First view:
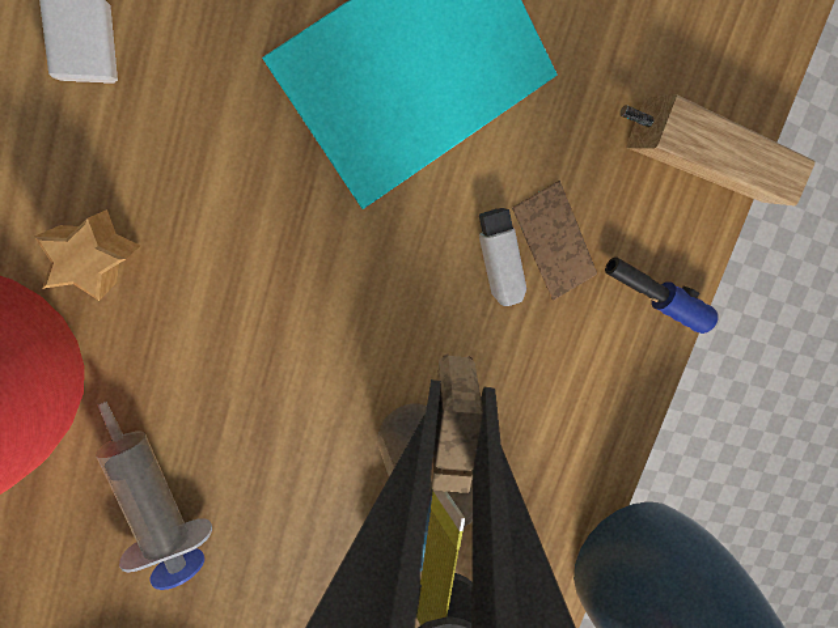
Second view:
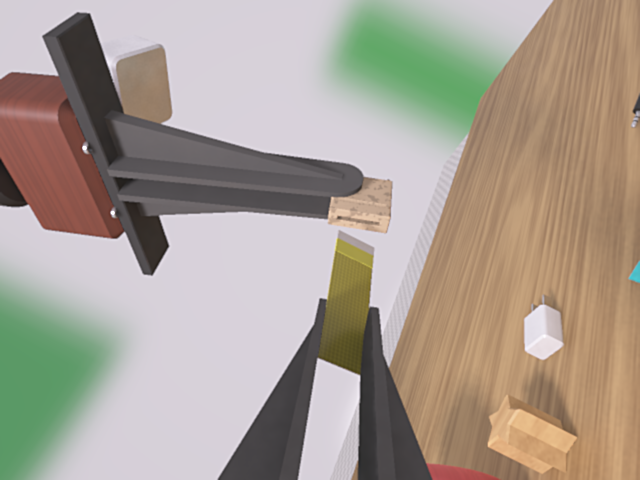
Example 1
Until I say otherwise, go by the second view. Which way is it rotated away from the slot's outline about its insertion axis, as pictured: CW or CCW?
CW

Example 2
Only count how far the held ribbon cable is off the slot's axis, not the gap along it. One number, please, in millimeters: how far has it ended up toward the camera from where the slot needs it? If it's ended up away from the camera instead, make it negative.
+1.8 mm

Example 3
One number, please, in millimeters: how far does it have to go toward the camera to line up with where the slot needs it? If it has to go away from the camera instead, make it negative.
-1.8 mm

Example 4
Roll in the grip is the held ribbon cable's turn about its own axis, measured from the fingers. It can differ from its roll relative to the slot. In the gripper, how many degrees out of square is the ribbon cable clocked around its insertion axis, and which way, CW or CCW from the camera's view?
24° CW
